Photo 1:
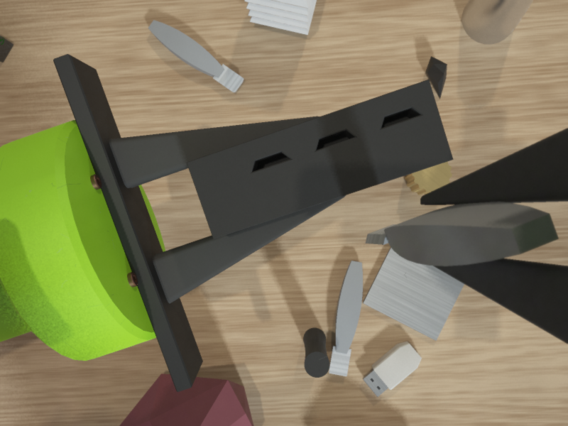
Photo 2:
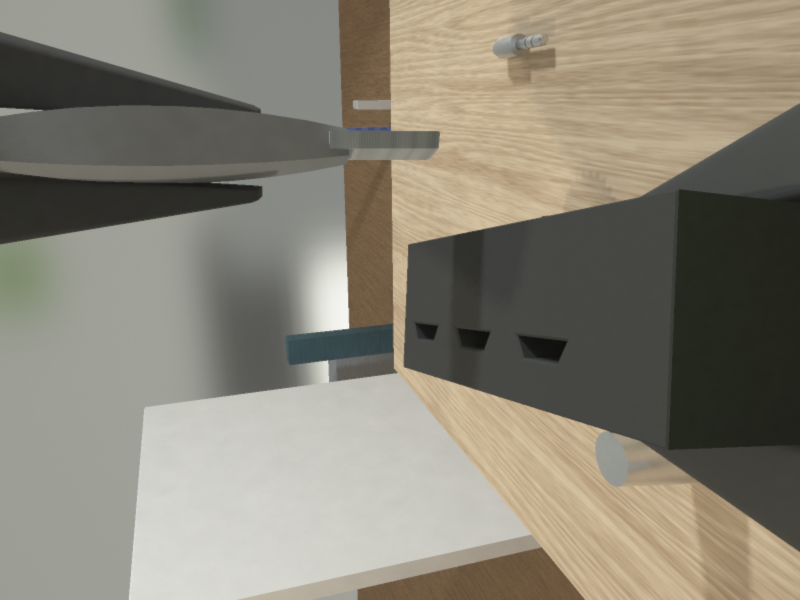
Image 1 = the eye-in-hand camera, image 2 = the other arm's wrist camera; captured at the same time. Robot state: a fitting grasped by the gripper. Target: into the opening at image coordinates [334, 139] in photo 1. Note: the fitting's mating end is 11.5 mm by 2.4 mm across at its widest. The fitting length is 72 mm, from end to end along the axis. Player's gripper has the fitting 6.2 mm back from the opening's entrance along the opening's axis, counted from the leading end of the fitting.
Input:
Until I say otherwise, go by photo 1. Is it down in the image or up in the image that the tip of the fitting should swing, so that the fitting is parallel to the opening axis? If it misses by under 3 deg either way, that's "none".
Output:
Up
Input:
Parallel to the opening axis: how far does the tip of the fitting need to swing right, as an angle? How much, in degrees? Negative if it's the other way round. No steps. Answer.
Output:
8
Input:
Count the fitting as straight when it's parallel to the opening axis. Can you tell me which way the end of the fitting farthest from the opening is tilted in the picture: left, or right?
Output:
Right
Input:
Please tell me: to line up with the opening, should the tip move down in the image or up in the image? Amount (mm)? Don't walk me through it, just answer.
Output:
28.0 mm up
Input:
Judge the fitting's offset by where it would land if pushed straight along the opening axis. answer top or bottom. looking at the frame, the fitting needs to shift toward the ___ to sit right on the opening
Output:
top
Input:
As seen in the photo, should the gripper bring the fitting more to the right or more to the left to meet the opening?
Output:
It should bring it more to the left.
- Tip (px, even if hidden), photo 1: (381, 232)
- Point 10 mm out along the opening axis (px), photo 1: (336, 136)
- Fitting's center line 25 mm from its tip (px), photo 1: (413, 233)
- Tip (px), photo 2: (433, 147)
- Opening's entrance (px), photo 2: (471, 339)
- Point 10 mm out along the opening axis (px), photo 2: (412, 337)
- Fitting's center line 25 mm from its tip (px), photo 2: (277, 147)
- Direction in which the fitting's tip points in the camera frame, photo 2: [0.99, -0.03, 0.15]
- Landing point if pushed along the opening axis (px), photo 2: (468, 151)
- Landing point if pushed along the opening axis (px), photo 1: (377, 230)
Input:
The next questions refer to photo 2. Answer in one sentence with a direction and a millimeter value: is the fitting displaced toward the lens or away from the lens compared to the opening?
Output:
It is displaced 7.1 mm away from the lens.
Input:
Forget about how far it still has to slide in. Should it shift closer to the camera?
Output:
Yes
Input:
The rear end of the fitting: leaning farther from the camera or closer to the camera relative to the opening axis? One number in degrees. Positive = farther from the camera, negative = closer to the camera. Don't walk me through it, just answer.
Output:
10
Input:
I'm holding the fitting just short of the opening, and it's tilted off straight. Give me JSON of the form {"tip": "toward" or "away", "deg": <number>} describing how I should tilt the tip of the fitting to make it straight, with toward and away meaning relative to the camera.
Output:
{"tip": "away", "deg": 10}
